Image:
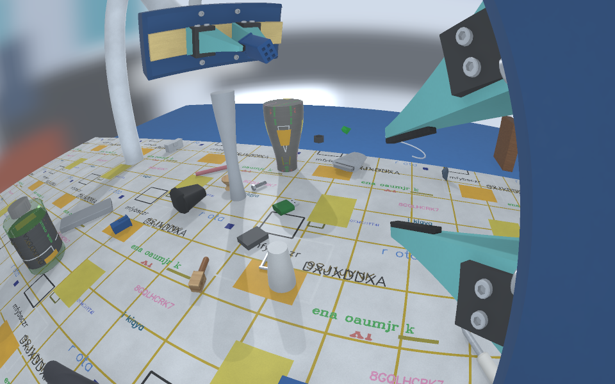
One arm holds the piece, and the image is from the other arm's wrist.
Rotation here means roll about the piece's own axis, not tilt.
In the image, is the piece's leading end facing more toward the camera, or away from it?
toward
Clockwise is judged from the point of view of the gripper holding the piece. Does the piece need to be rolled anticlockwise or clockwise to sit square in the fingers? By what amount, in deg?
anticlockwise, 31°
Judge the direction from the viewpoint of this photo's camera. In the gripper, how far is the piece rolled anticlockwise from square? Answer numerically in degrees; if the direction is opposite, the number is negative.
31
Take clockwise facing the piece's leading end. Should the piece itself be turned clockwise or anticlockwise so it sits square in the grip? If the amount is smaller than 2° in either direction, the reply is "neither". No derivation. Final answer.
clockwise
